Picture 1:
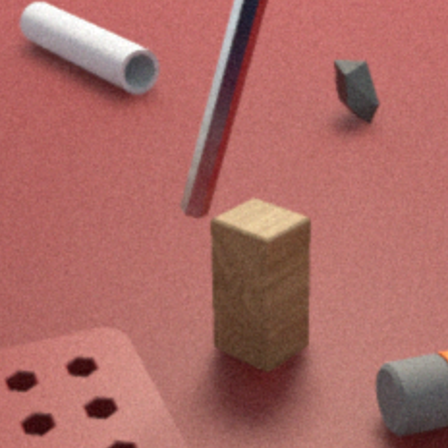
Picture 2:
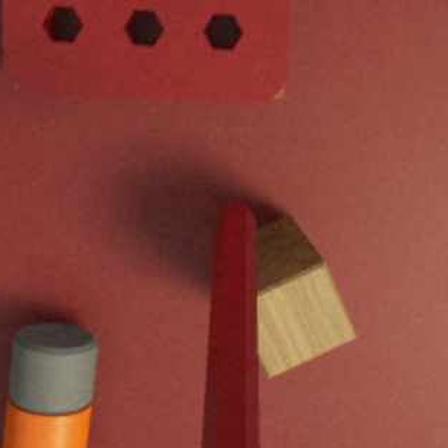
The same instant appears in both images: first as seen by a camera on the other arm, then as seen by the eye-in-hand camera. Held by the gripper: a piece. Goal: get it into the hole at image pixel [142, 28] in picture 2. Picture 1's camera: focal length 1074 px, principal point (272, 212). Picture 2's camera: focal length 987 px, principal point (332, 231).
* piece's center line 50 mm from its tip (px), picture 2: (231, 427)
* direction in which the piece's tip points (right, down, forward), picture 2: [-0.08, -0.47, 0.88]
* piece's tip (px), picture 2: (235, 218)
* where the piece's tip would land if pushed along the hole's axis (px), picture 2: (234, 178)
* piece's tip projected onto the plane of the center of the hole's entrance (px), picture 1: (192, 331)
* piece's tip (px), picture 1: (193, 212)

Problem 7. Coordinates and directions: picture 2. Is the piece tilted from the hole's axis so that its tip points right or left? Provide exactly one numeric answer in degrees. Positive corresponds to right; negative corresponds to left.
1

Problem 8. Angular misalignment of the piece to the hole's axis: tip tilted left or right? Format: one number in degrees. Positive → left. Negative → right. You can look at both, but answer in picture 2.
-1
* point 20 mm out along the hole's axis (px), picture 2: (132, 34)

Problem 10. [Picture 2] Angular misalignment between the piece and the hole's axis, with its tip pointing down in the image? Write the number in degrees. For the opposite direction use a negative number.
-14

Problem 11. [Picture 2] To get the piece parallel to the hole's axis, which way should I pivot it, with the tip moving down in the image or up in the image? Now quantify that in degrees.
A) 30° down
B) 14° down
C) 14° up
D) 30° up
B

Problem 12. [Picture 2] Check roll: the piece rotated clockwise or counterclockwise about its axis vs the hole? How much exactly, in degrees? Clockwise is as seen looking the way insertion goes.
counterclockwise, 1°
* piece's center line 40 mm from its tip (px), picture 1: (241, 34)
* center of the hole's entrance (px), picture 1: (100, 407)
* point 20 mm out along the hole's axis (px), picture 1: (97, 329)

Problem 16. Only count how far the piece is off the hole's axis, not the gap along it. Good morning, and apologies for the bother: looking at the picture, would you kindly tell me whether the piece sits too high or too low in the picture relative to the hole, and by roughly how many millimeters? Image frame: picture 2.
Too low, by 27.3 mm

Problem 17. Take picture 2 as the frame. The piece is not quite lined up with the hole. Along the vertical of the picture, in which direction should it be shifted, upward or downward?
Upward

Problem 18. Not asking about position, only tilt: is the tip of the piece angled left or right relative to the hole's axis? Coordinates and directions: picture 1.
left

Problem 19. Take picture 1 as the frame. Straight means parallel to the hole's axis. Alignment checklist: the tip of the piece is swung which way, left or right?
left
